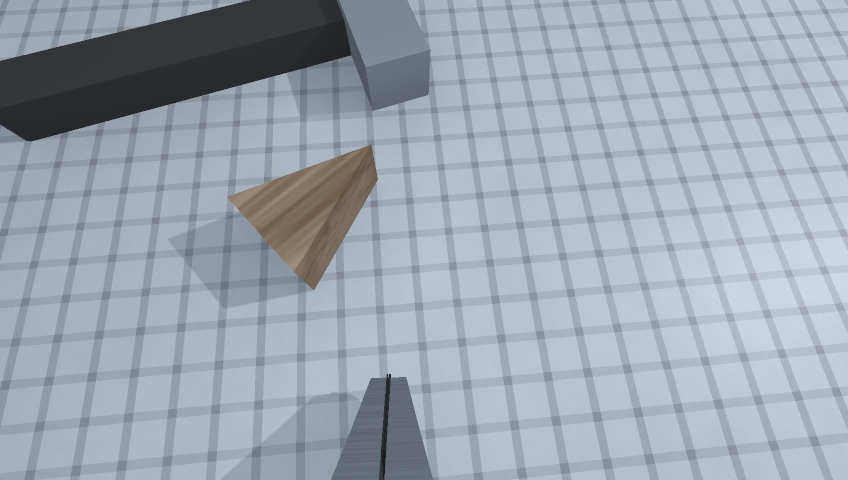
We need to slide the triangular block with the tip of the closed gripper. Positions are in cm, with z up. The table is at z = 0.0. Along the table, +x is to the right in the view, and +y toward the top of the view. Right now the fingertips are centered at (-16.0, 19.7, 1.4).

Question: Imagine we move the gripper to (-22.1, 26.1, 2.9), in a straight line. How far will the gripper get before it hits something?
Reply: About 4.9 cm

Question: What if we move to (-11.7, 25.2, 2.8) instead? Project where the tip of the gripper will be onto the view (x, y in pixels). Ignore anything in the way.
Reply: (508, 237)
